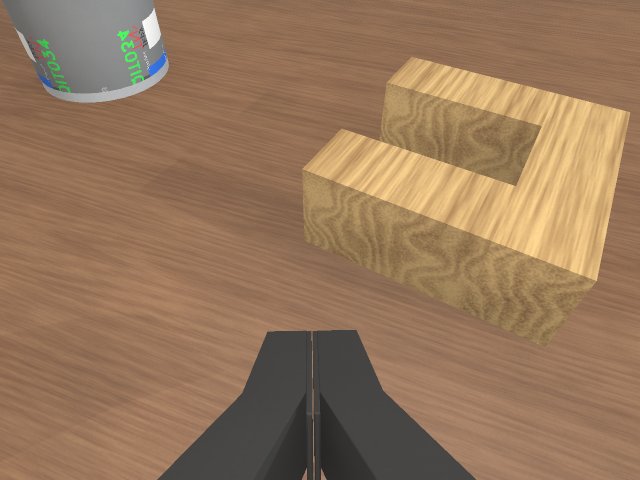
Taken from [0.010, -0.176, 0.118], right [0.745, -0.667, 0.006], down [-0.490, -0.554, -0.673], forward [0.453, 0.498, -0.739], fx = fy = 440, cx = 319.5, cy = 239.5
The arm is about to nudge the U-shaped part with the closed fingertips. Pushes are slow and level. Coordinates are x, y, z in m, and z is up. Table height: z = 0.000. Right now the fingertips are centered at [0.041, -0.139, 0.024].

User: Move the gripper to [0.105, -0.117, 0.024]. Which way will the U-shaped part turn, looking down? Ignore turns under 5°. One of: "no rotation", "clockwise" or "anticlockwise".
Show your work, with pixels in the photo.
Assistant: The push goes from [312, 361] to [415, 191].
In the photo, it goes mostly up.
The center of mass is at [481, 181]. Projected to the push's height, it's at [487, 164].
The push's line passes left of the center of mass.
Pushing up, left of the center of mass, turns it clockwise.
Answer: clockwise

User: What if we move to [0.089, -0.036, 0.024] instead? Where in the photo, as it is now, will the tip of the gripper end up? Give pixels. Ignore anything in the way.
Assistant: [231, 108]
